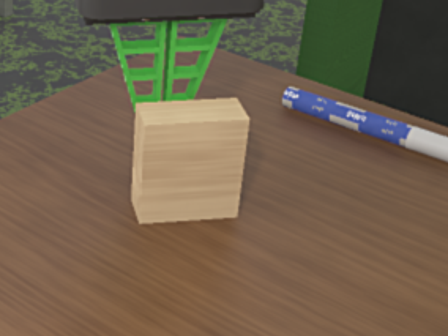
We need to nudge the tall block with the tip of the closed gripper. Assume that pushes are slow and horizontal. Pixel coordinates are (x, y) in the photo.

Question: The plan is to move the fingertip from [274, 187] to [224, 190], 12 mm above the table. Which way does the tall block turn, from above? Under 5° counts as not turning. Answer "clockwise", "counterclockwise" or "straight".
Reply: straight
